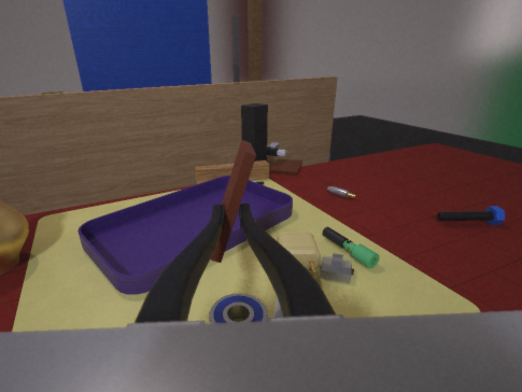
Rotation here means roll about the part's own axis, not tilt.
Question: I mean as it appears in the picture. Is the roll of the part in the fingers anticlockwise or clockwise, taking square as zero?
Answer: Clockwise
